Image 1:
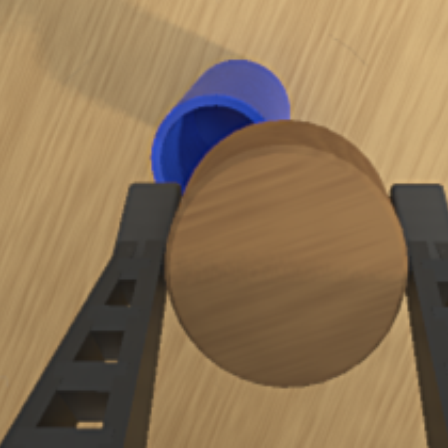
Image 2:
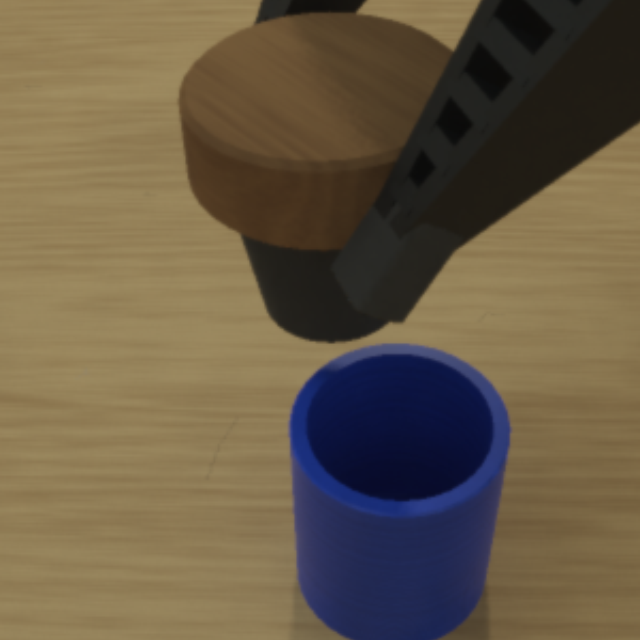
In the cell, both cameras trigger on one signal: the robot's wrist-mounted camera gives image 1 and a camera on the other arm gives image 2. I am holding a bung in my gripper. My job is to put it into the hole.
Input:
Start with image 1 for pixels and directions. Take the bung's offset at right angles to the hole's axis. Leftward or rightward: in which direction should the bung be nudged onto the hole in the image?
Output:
Leftward

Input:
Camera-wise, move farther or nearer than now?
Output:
Farther

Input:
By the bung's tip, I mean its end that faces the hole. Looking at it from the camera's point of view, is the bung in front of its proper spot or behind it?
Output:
front

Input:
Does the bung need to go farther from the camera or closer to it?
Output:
Farther from the camera, by 9 mm.

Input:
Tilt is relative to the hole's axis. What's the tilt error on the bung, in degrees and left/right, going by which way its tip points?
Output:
4° left

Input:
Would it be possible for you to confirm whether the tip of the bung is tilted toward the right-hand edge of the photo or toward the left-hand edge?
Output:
It is tilted toward the left-hand edge.
